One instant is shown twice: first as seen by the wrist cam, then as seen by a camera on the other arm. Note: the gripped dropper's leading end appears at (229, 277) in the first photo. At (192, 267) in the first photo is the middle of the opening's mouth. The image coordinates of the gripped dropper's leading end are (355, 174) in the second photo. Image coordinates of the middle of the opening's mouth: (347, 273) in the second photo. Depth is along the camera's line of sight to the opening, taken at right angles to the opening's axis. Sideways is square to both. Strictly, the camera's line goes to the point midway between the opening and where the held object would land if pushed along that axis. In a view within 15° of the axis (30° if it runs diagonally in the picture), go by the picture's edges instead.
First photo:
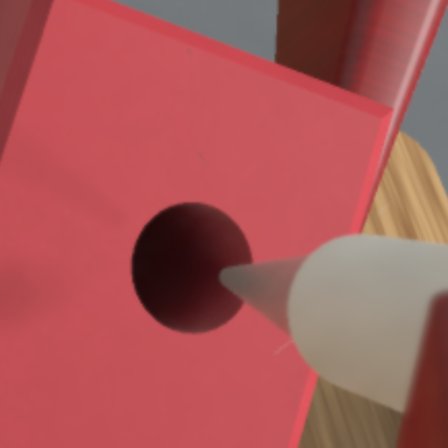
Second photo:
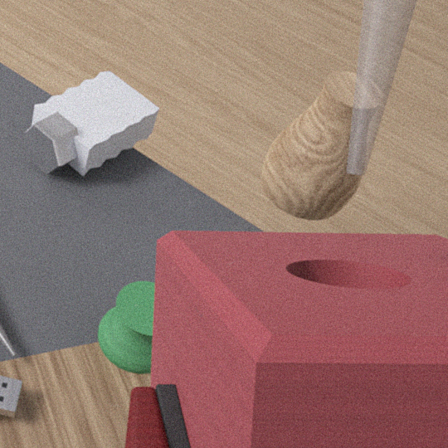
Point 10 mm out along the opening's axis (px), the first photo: (235, 274)
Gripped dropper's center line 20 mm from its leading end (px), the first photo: (294, 294)
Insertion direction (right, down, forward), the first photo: [-0.21, 0.16, 0.97]
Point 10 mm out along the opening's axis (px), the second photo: (356, 165)
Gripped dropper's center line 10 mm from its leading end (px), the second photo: (377, 63)
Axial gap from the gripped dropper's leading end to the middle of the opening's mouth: 9.1 mm
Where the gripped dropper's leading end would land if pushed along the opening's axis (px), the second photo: (347, 272)
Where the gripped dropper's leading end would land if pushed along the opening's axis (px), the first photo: (190, 270)
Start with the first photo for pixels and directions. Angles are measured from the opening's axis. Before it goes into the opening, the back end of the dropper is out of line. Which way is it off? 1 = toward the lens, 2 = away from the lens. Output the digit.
1
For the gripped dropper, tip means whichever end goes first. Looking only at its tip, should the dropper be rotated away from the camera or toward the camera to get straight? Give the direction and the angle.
Toward the camera, 8°
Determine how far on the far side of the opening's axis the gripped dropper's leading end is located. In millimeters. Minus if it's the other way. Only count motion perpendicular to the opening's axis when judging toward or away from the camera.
-0.2
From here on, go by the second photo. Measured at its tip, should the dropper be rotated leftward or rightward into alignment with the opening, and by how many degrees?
Rightward, 6°
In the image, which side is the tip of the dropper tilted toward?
Left
